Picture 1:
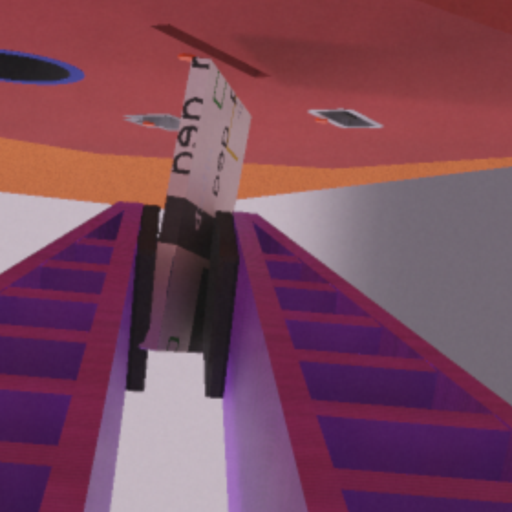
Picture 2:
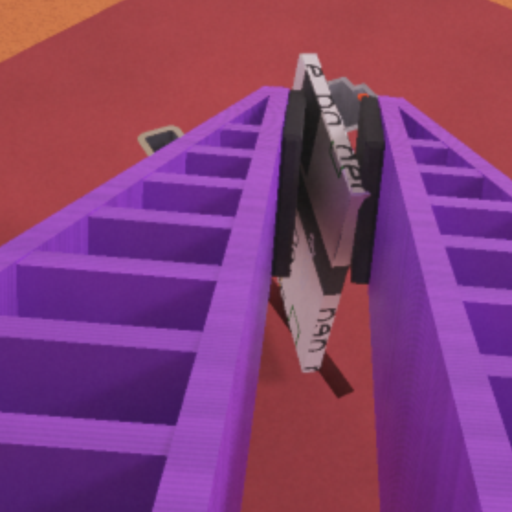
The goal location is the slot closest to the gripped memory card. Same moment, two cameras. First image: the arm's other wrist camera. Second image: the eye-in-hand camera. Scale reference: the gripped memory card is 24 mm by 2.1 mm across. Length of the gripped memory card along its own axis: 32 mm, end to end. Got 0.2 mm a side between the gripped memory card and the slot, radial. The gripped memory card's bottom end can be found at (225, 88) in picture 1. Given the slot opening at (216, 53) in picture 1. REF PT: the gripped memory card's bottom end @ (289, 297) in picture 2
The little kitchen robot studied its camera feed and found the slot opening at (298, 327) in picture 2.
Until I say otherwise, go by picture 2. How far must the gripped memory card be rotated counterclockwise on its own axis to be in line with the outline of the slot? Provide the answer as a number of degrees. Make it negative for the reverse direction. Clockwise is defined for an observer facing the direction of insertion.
17
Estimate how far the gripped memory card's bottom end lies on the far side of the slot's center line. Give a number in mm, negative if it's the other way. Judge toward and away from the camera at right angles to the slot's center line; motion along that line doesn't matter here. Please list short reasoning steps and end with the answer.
Picture 2: leading end at (289, 297), slot at (298, 327)
Picture 1: leading end at (225, 88), slot at (216, 53)
Let g be the gap along the axis, d the offset away from picture 2's camera, and s the offset to the right in picture 2
s ≈ -1.5 mm
In picture 2 it looks 3.9 mm out along the axis: 0.64 g + 0.77 d + 0.01 s = 3.9
In picture 1 it looks 4.0 mm out along the axis: 0.97 g + 0.24 d - 0.01 s = 4.0
Solving: g = 3.6 mm, d = 2.1 mm
Answer: 2.1
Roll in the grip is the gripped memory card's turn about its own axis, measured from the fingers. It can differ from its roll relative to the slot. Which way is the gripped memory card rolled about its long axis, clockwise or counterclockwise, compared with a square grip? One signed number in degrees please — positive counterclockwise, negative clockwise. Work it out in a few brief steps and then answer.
Across its leading end, its midline runs from (282, 298) to (297, 296)
Square in the fingers, that would run from (282, 296) to (297, 298)
So it's rolled about 17° counterclockwise
Answer: 17
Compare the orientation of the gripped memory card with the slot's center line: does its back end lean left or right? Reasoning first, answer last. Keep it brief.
Leading end at (289, 297)
30 mm back along its center line: (329, 131)
If it were straight, that would be at (304, 121)
The difference has a component of 25.7 px right
At about 8.76 px/mm, that's 25.7 / 8.76 = 2.9 mm
Its back end leans asin(2.9 / 30) = 6° that way, so its leading end points left
Answer: Right
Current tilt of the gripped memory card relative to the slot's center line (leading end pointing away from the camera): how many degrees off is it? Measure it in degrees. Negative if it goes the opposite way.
2
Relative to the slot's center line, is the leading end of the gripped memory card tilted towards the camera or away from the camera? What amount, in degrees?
2 degrees away
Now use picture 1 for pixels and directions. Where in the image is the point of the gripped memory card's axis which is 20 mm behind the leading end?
(195, 251)
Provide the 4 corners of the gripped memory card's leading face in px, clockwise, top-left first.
(192, 55), (211, 57), (251, 114), (236, 112)
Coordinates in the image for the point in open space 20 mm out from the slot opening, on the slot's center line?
(202, 222)
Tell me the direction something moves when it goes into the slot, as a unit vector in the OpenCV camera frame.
[0.09, -1.00, 0.02]
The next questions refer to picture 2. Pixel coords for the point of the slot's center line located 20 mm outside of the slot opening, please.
(308, 220)
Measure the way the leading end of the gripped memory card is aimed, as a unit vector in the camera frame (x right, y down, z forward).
[-0.18, 0.74, 0.65]
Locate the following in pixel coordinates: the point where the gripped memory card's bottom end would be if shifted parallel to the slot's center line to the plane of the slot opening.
(288, 314)
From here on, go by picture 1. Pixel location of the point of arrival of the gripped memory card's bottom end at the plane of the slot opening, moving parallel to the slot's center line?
(227, 59)
